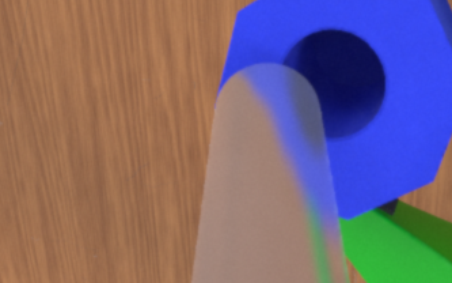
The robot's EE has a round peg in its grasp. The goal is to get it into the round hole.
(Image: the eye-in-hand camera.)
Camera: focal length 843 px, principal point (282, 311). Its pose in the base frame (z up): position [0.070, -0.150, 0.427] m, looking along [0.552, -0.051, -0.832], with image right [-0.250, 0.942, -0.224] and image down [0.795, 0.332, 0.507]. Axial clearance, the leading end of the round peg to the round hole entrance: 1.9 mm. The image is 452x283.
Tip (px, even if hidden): (267, 112)
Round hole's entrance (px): (331, 85)
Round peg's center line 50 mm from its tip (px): (269, 233)
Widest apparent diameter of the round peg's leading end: 84 px
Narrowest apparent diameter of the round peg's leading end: 81 px
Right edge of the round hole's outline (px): (385, 88)
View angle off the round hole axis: 14°
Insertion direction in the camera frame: [0.18, -0.45, 0.87]
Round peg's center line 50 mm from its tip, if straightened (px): (198, 200)
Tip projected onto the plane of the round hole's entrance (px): (269, 109)
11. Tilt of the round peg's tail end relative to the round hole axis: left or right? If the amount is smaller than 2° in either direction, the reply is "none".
Right
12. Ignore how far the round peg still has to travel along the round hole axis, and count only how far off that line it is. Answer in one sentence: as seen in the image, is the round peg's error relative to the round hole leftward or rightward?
Its error is leftward.
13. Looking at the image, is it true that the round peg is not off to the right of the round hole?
Yes
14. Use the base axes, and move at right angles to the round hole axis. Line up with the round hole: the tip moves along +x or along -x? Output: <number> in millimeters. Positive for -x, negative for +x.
+8
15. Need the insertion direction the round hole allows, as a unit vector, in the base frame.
[0.08, -0.03, -1.00]
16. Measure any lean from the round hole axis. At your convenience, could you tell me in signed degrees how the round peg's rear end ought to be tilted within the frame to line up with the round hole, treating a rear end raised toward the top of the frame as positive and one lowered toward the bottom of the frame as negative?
+6°
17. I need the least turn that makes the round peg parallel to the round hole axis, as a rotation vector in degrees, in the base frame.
[13, -2, 1]
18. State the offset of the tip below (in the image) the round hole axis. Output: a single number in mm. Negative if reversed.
+5
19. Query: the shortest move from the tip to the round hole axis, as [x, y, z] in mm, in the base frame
[-8.1, 10.2, -0.9]
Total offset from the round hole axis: 13 mm
